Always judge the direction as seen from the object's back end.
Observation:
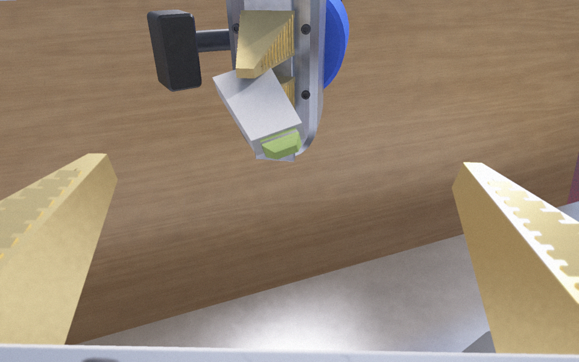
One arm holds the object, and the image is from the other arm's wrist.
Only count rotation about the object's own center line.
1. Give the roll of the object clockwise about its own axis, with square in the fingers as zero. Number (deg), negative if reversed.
13
